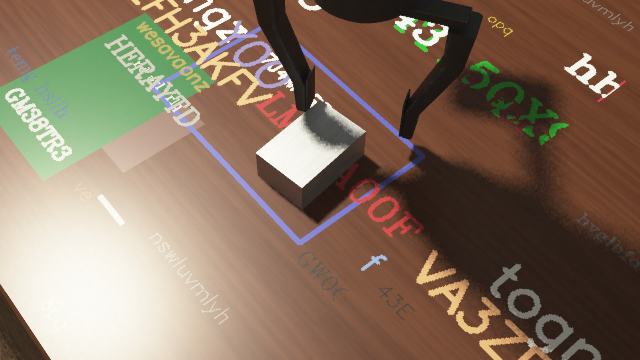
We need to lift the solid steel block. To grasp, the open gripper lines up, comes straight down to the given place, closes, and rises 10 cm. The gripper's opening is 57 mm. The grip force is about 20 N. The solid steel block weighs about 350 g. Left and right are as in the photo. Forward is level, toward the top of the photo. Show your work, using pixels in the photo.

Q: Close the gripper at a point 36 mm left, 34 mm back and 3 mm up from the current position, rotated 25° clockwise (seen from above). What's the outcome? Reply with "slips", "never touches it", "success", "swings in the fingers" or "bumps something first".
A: Open fingertips: [260, 131] and [331, 185]
Their height above the table: 18 mm
Way in: clear.
The fingers overlap it by 4 mm from their tips.
Width at the pads: 35 mm
Once gripped, the pads press on it head-on.
Weight: about 350 g
Center of mass: [311, 153], 13 mm horizontally from the middle of where it's gripped
The pads can hold that.
Answer: success
